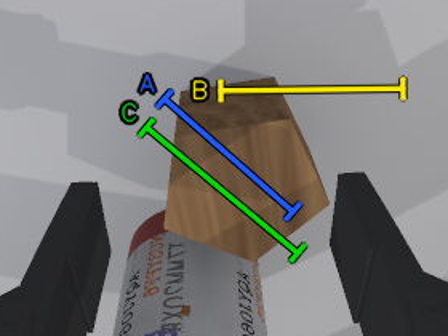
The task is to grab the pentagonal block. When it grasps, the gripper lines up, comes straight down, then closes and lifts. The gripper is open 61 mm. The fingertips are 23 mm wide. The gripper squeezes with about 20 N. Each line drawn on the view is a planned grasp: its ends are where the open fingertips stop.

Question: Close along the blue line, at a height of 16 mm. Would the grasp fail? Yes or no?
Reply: No
